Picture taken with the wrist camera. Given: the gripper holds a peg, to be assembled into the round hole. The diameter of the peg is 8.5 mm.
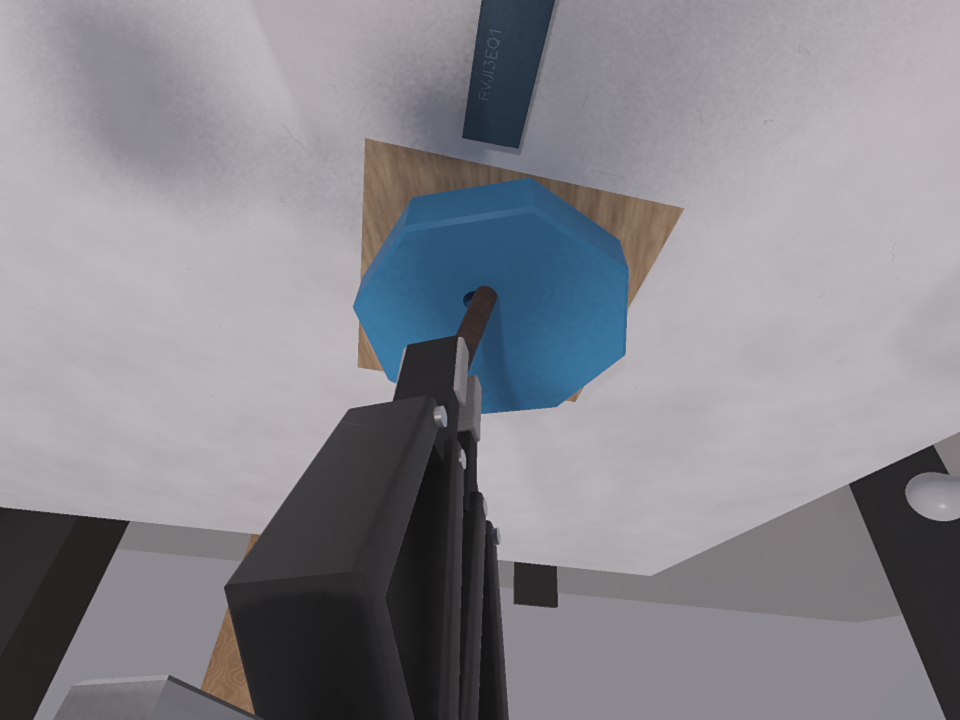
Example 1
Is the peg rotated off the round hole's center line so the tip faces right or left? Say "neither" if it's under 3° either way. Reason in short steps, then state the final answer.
Tip at [486, 294]
20 mm back along its center line: [472, 328]
If it were straight, that would be at [485, 330]
The difference has a component of 13.1 px left
At about 2.9 px/mm, that's 13.1 / 2.9 = 4.5 mm
Its rear end leans asin(4.5 / 20) = 13° that way, so its tip points right
Answer: right
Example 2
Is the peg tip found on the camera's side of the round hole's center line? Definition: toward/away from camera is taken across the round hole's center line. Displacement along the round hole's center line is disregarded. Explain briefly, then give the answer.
Tip at [486, 294], round hole at [475, 301]
Gap along the axis ≈ 1.0 mm
Pushed straight in, it lands at [486, 292]
Its miss has a component of 8.7 px towards the camera
Scale that way ≈ 2.09 px/mm
Offset = 8.7 / 2.09 = 4.2 mm
Answer: yes
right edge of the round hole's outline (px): [487, 301]
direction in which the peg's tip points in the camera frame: [0.26, -0.68, 0.69]
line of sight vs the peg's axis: 39°
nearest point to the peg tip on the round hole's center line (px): [475, 302]
